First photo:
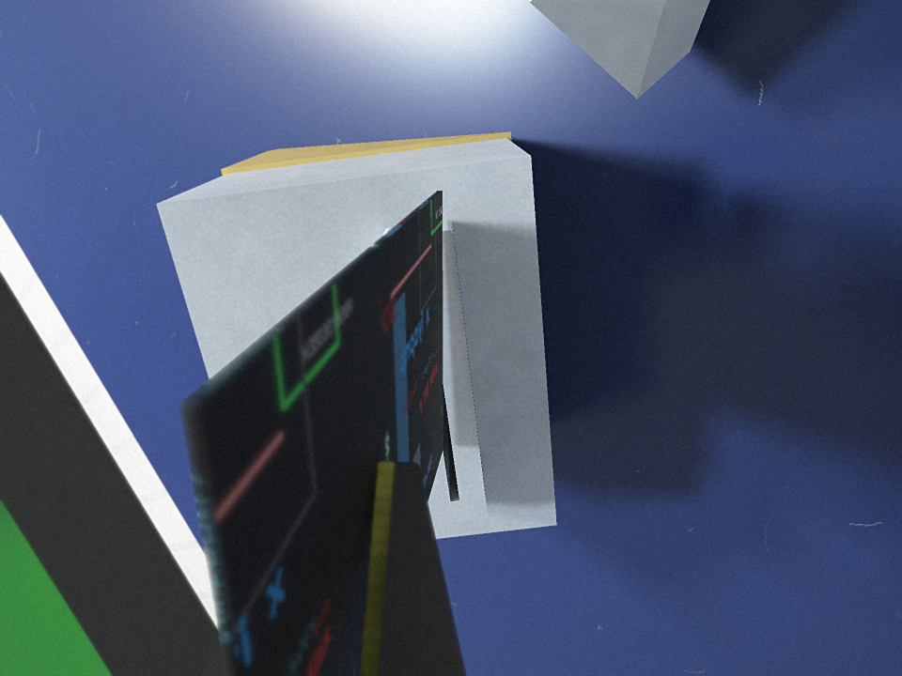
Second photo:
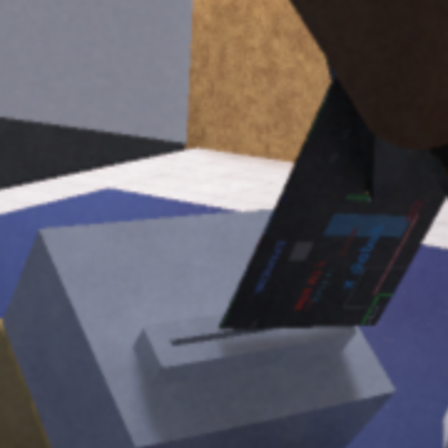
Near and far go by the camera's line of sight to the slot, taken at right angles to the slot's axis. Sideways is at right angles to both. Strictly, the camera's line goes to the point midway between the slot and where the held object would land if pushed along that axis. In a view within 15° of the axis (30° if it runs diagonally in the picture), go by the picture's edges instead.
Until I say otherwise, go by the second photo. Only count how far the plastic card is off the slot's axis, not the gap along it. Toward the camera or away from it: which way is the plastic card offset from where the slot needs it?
Away
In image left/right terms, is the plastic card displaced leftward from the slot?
No
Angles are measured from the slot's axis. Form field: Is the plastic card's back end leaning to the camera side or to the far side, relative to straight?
The back end leans 7.3° to the far side.
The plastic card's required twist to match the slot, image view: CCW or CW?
CCW
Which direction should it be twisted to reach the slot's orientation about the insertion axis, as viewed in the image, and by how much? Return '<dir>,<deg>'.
counterclockwise,6.9
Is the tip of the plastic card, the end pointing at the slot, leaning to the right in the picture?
Yes
